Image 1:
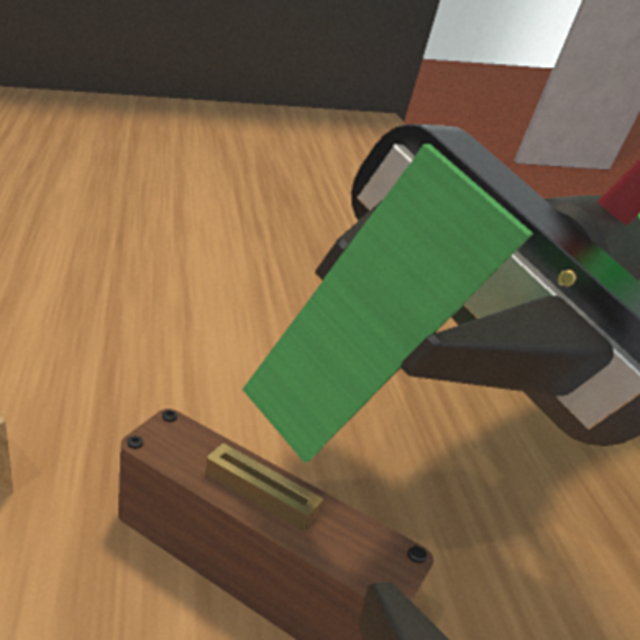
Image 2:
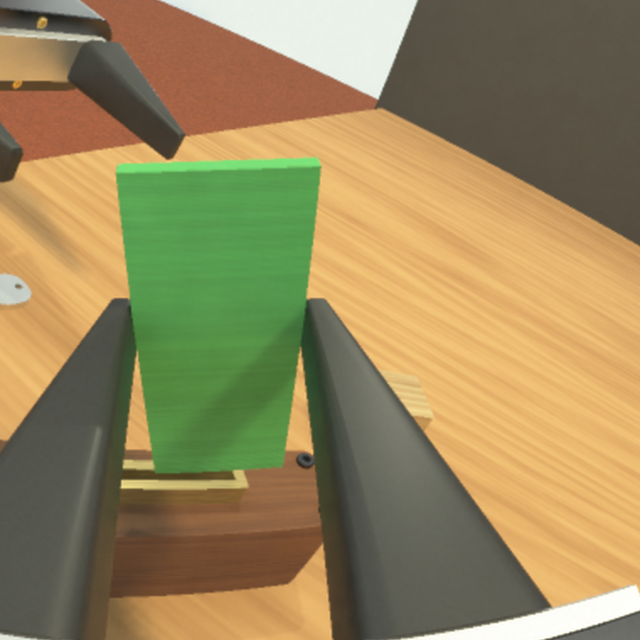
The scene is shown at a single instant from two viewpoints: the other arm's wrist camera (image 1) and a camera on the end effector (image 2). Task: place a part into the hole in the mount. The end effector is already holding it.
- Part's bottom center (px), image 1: [274, 424]
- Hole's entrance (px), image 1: [263, 477]
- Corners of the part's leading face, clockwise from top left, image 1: [241, 389], [246, 387], [309, 461], [304, 463]
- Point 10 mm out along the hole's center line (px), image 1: [268, 456]
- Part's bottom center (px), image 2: [218, 466]
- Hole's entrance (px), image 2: [179, 475]
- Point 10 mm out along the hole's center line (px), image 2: [189, 453]
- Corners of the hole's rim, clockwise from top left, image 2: [120, 468], [232, 469], [235, 479], [122, 478]
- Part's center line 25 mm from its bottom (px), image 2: [218, 414]
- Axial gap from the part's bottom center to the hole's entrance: 16 mm
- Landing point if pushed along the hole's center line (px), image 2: [201, 500]
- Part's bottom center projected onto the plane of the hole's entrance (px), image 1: [266, 458]

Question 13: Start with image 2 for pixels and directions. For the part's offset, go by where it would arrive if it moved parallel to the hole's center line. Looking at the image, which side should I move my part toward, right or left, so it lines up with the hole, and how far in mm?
Left, 9 mm

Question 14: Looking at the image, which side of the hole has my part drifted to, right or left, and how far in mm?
Right, 9 mm

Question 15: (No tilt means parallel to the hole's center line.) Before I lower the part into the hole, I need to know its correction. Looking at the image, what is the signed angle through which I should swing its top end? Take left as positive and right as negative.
-14°

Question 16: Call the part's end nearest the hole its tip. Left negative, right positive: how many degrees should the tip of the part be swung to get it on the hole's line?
-14°

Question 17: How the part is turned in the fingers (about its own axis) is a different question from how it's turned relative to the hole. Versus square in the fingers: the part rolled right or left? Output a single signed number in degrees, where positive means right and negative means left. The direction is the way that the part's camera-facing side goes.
4

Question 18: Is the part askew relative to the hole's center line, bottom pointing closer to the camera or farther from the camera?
Farther

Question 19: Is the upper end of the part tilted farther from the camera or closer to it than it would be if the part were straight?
closer

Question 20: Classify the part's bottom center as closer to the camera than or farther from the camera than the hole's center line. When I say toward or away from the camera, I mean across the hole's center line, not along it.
Closer

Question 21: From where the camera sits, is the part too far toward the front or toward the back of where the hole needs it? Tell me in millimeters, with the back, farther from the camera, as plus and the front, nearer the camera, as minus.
-5 mm

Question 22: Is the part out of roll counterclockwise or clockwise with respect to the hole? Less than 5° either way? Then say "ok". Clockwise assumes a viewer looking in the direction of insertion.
Clockwise

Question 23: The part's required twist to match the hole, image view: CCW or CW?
CCW

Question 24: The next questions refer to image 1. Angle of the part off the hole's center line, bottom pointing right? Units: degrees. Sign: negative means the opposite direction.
-20

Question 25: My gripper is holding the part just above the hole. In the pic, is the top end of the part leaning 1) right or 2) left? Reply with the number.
1
